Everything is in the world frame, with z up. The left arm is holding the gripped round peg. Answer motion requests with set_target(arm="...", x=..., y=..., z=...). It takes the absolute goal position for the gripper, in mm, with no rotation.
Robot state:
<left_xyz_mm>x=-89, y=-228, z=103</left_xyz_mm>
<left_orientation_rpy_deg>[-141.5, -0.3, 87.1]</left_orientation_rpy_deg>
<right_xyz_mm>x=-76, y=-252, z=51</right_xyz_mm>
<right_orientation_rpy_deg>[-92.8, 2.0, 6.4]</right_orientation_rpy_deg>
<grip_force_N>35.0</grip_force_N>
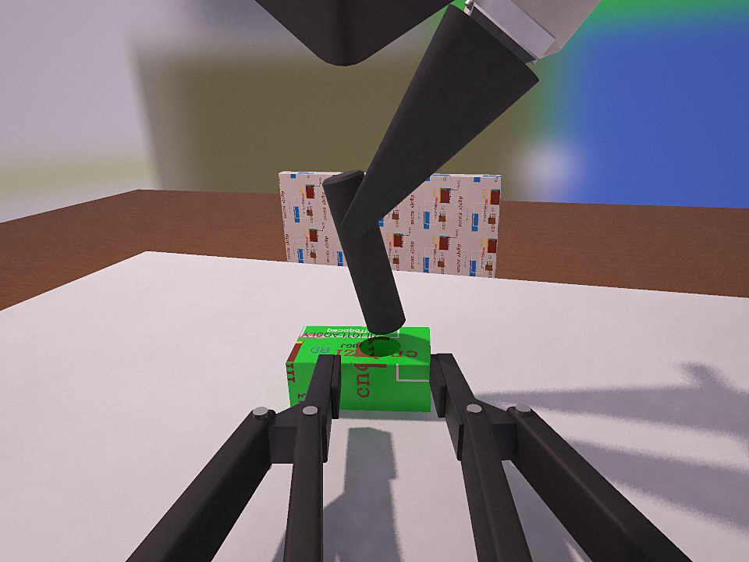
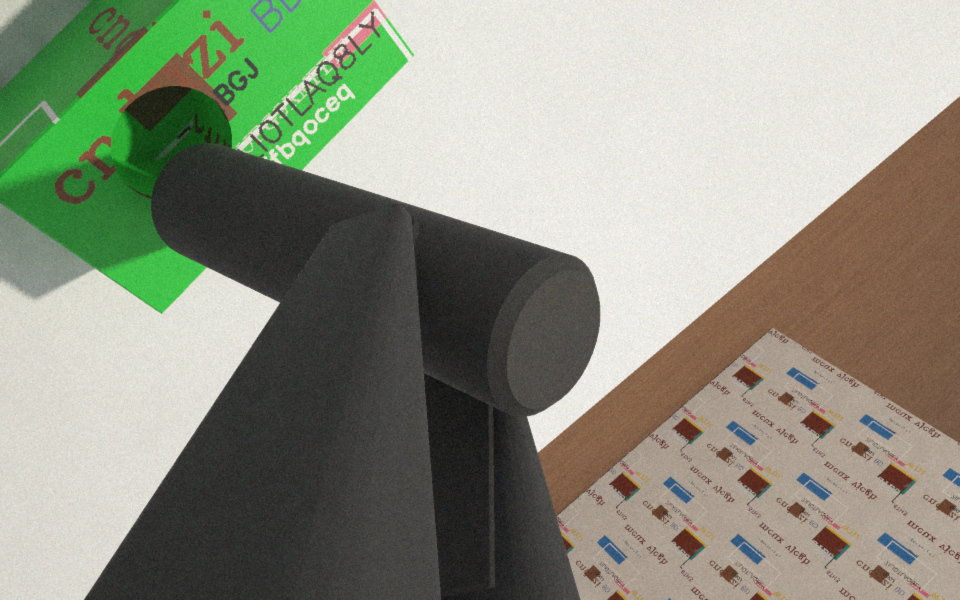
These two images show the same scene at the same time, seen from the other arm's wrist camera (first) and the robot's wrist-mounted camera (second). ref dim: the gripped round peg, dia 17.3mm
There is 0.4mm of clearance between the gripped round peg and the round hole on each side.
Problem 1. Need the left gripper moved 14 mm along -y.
set_target(arm="left", x=-89, y=-242, z=103)
